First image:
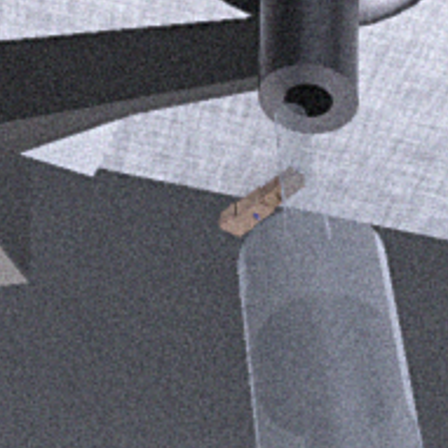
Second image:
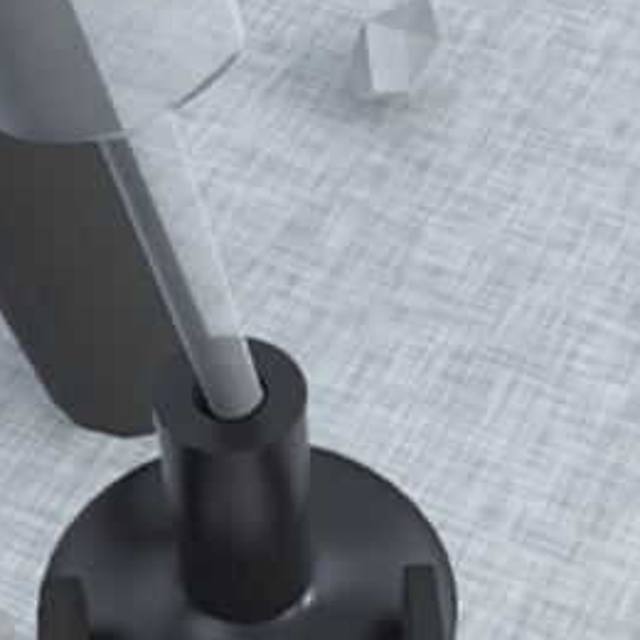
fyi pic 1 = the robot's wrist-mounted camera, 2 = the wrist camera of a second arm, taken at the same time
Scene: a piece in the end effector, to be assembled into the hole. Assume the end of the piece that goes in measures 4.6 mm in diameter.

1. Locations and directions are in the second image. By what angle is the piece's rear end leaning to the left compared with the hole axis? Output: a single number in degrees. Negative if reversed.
12
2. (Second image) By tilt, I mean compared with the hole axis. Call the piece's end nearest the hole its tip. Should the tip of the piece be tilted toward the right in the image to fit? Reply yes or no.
no
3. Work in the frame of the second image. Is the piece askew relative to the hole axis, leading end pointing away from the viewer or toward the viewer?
toward
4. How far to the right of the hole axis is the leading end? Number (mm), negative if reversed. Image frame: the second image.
0.4
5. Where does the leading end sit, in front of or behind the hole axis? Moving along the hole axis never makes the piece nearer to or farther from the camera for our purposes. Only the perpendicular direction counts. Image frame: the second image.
in front
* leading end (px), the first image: [290, 117]
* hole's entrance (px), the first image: [308, 100]
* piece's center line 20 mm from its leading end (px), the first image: [308, 236]
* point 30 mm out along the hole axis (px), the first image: [305, 334]
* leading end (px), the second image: [236, 400]
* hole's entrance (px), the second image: [229, 392]
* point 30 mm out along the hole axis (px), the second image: [193, 8]
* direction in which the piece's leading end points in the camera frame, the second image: [0.21, 0.63, 0.75]
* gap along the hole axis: 1.6 mm
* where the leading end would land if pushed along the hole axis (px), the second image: [237, 415]
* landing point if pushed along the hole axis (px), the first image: [290, 105]
